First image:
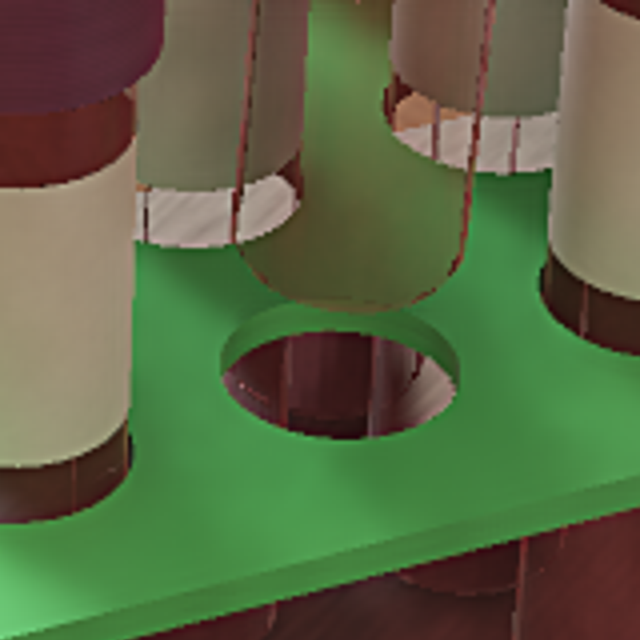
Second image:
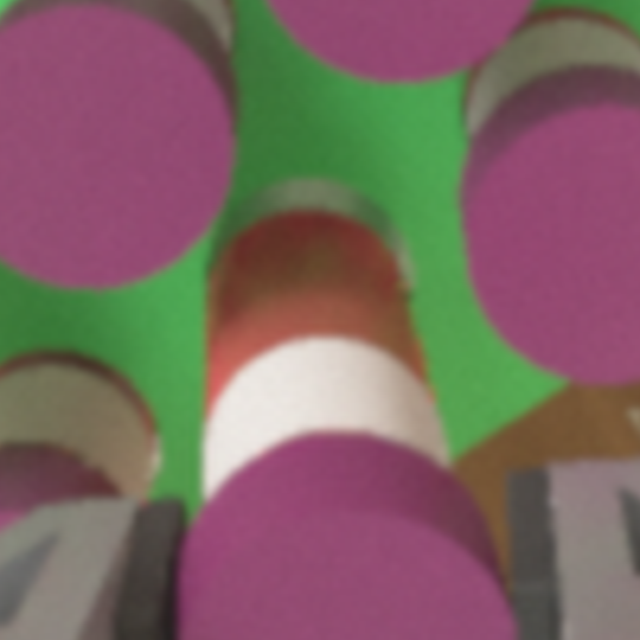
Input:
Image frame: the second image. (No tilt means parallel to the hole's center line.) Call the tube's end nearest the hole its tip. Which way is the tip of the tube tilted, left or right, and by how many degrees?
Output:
Left, 2 degrees
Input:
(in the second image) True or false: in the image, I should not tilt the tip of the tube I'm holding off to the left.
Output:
True
